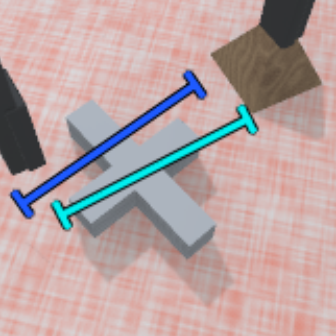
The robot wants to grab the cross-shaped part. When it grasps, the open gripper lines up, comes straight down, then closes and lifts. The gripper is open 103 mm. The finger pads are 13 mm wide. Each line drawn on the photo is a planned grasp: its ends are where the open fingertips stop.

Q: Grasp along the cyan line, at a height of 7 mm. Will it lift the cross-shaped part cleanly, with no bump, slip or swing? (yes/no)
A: yes
